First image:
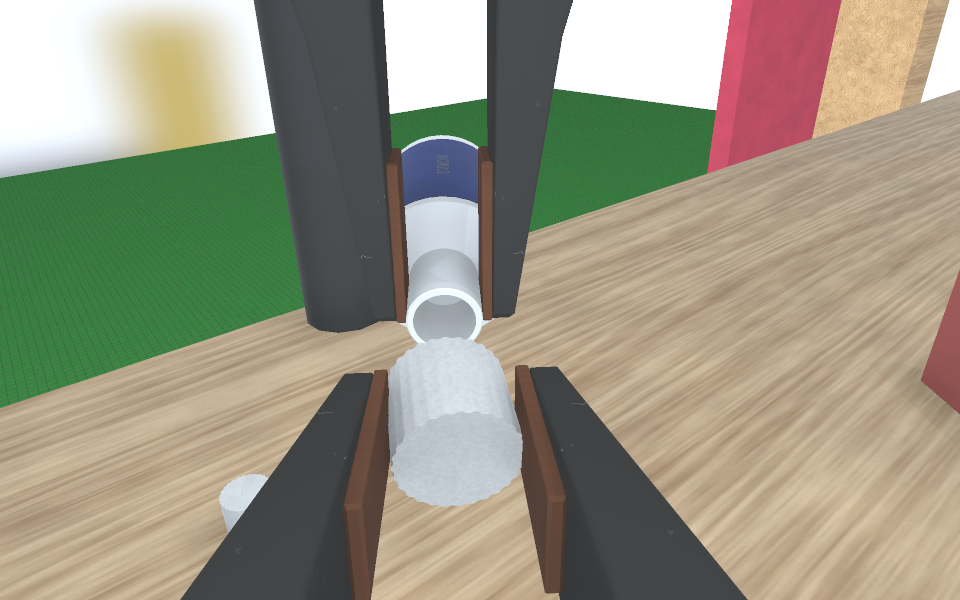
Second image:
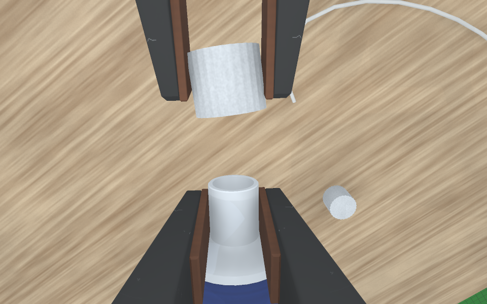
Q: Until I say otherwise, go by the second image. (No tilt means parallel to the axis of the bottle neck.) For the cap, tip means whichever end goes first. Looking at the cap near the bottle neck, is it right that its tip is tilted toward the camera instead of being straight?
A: Yes
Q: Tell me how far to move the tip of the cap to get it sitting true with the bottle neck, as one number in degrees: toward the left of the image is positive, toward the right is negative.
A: 6°
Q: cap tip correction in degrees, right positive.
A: -6
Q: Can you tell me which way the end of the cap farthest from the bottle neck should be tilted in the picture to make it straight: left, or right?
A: Right
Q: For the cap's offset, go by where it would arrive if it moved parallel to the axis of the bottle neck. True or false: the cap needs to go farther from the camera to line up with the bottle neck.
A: True
